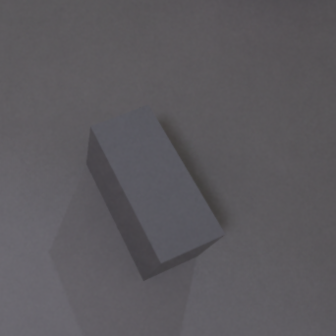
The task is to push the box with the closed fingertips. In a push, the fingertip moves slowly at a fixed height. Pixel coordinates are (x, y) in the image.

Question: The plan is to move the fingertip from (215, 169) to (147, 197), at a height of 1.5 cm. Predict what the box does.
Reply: It slides along with almost no turn.
